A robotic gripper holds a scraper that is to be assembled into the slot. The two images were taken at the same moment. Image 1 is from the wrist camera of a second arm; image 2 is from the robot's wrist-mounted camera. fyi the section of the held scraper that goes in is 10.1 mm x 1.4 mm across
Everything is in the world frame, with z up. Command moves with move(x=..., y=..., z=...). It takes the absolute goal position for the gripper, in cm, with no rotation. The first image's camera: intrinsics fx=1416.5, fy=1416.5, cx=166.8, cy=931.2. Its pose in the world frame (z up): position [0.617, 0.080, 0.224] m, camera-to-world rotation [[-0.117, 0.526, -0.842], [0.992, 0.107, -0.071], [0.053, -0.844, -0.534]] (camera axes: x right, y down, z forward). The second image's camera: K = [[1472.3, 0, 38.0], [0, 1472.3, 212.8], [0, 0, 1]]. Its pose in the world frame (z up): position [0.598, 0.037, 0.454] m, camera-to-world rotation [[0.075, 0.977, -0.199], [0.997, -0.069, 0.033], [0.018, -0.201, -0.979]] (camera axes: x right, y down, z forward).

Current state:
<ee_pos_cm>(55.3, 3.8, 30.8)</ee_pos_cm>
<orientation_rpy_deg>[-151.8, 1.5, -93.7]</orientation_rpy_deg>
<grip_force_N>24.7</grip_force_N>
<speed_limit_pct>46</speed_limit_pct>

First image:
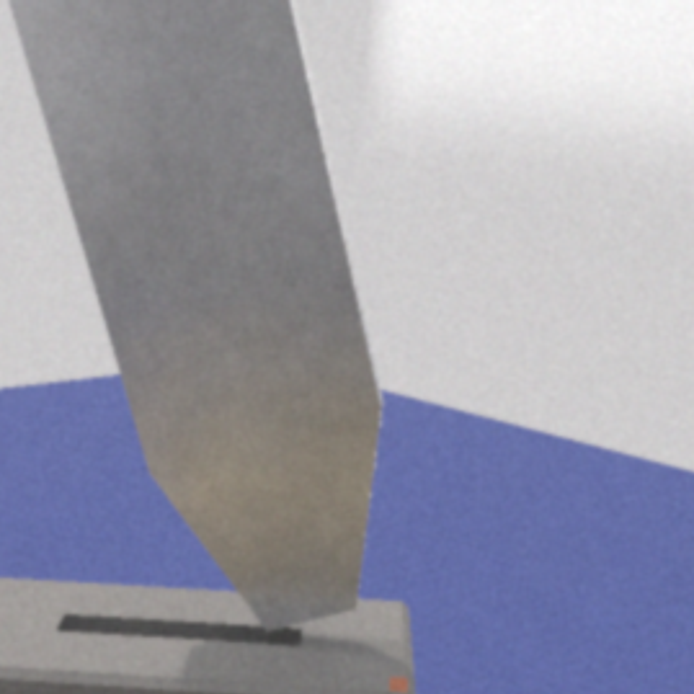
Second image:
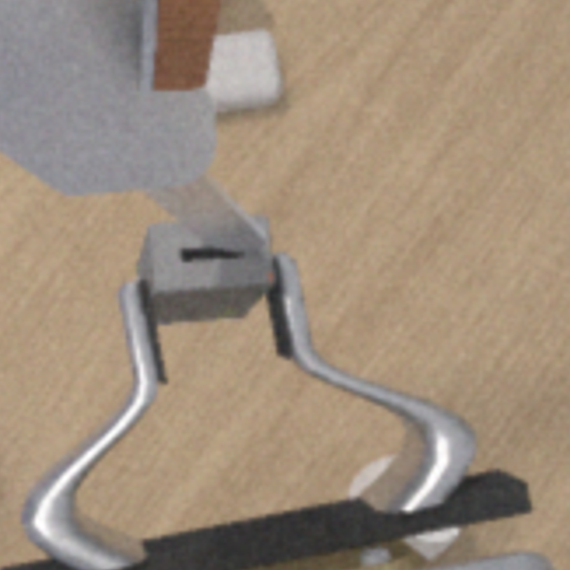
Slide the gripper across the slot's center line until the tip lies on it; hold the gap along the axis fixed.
move(x=55.3, y=3.2, z=30.8)
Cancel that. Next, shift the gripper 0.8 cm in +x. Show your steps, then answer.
Now at (55.3, 3.8, 30.8)
Move by (0.8, 0.0, 0.0)
x: 55.3 + 0.8 = 56.1
y: 3.8 + 0.0 = 3.8
z: 30.8 + 0.0 = 30.8
Answer: move(x=56.1, y=3.8, z=30.8)
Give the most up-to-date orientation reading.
[-151.8, 1.5, -93.7]
